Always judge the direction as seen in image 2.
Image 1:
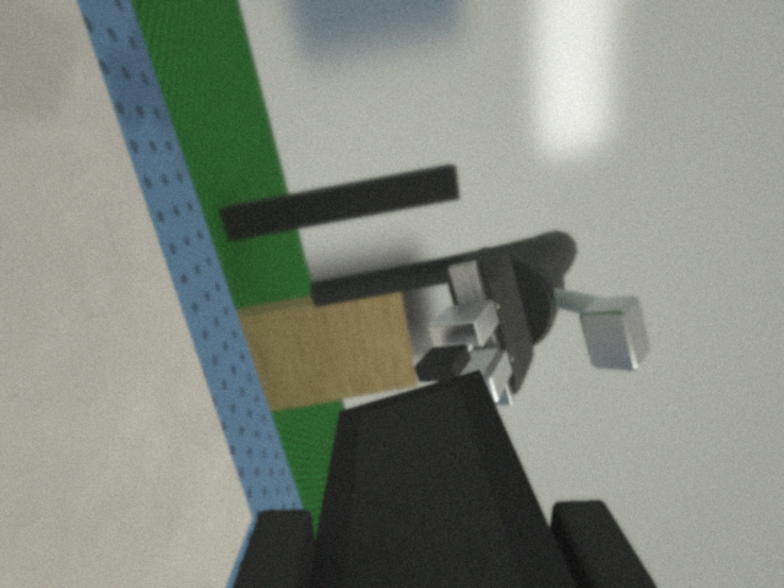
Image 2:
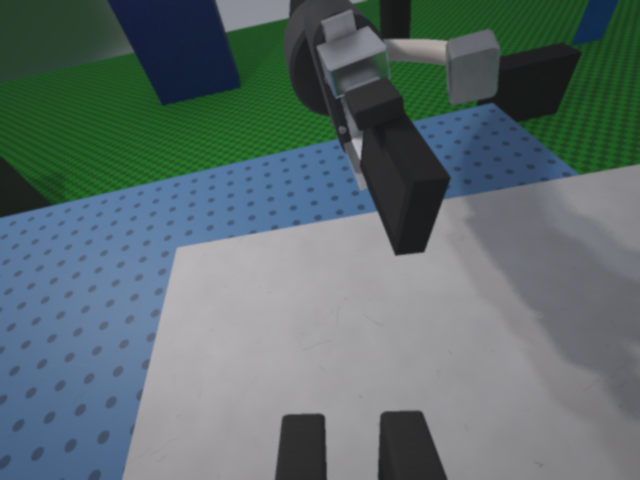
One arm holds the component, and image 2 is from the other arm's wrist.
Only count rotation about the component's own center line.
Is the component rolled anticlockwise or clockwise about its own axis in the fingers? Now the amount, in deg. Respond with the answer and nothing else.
Clockwise, 17°
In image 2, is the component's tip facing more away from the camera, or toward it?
Toward
